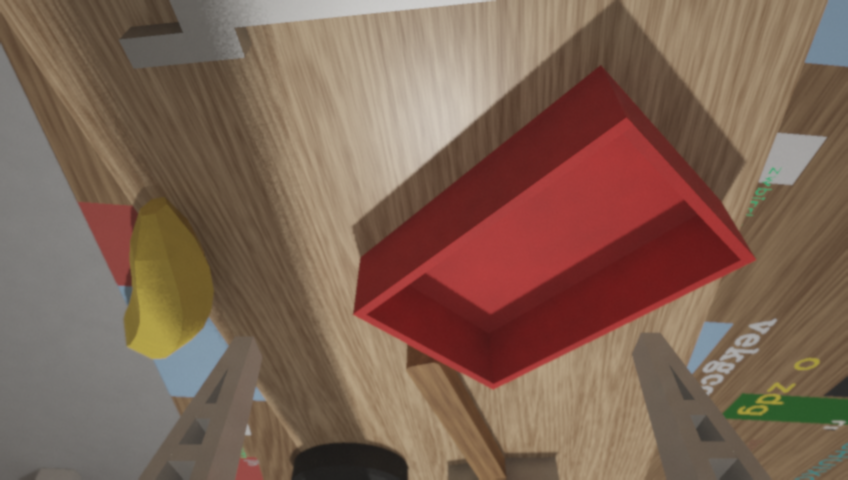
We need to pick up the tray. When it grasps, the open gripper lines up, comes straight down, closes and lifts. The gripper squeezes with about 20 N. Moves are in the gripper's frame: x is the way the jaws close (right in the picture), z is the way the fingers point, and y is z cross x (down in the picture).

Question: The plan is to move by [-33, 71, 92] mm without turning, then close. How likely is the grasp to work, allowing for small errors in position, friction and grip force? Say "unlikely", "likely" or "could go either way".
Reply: likely
